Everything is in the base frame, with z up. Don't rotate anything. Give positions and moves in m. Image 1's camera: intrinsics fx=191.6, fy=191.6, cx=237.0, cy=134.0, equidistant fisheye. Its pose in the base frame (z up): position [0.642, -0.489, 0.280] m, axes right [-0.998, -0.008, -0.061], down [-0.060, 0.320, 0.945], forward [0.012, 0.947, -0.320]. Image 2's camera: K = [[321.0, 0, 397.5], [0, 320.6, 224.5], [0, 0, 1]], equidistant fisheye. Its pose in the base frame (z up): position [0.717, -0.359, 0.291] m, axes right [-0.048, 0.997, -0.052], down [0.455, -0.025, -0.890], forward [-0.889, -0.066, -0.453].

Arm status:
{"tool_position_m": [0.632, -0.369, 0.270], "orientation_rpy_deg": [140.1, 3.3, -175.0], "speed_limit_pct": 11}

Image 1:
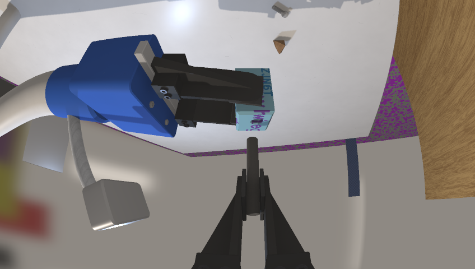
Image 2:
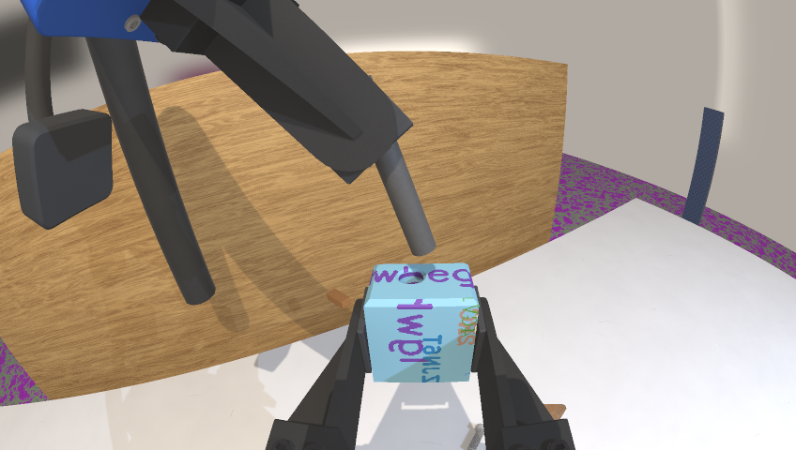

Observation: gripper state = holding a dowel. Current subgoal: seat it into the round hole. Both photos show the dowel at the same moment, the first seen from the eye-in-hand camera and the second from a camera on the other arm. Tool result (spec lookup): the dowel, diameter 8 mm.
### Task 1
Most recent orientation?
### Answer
[140.1, 3.3, -175.0]
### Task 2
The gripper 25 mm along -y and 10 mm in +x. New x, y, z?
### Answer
[0.642, -0.394, 0.270]
